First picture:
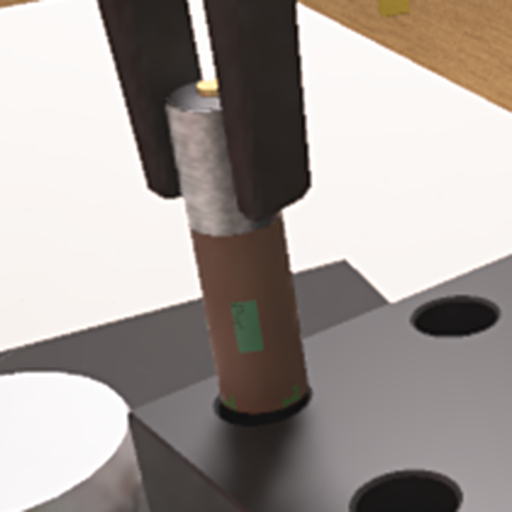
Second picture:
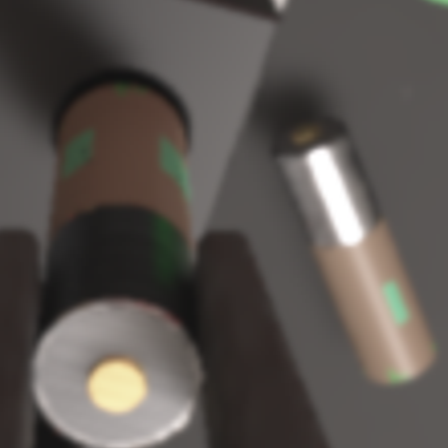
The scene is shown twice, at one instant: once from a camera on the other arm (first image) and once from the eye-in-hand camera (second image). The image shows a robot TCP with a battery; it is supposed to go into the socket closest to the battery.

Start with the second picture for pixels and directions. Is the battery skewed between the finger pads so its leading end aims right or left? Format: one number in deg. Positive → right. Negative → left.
1
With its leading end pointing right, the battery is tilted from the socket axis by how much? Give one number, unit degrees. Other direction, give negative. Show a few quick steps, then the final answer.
Leading end at (121, 142)
50 mm back along its center line: (117, 378)
If it were straight, that would be at (126, 378)
The difference has a component of 9.4 px left
At about 12.07 px/mm, that's 9.4 / 12.07 = 0.8 mm
Its back end leans asin(0.8 / 50) = 1° that way, so its leading end points right
Answer: 1
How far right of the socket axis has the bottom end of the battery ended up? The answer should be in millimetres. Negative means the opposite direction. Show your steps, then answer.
Leading end at (121, 142), socket at (121, 132)
Gap along the axis ≈ 1.1 mm
Pushed straight in, it lands at (121, 138)
Its miss has a component of 0.1 px right
Scale that way ≈ 8.74 px/mm
Offset = 0.1 / 8.74 = 0.0 mm
Answer: 0.0
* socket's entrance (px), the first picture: (262, 399)
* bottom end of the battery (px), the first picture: (265, 391)
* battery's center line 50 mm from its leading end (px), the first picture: (214, 92)
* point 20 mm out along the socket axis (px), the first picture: (242, 289)
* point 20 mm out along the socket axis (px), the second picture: (122, 207)
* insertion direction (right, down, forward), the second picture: [0.02, -0.33, 0.94]
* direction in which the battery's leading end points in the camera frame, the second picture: [0.04, -0.33, 0.94]
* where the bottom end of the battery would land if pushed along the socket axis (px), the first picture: (266, 397)
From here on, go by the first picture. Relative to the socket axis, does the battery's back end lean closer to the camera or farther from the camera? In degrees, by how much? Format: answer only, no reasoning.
closer, 1 degree
